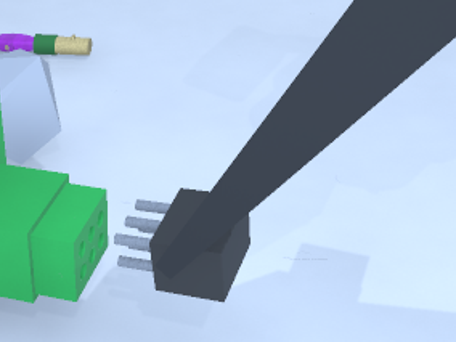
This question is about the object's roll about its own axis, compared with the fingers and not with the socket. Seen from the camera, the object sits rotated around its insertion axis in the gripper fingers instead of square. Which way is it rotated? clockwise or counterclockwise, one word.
counterclockwise

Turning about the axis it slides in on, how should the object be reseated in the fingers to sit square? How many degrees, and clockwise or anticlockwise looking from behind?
21 degrees clockwise

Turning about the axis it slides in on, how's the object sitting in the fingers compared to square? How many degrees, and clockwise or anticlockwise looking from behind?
21 degrees anticlockwise

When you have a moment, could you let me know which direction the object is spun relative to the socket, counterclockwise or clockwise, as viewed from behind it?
Counterclockwise

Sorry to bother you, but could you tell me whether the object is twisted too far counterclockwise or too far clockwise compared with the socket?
Counterclockwise

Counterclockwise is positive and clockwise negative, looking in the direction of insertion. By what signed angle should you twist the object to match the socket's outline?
-5°

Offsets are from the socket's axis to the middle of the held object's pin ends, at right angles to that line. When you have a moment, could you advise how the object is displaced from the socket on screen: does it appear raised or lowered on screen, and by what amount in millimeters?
Raised, 5.3 mm

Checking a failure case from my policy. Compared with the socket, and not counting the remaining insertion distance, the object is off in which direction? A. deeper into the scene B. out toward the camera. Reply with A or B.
B

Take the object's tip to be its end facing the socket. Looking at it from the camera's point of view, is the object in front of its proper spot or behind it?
front

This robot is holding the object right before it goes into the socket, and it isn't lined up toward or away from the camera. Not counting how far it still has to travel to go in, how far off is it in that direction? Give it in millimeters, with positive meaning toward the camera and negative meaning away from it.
+4.1 mm

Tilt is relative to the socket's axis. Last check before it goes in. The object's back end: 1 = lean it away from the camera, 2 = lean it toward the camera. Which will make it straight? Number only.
1

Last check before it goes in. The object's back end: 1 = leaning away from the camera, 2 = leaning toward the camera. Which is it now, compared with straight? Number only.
2

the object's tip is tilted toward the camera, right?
no
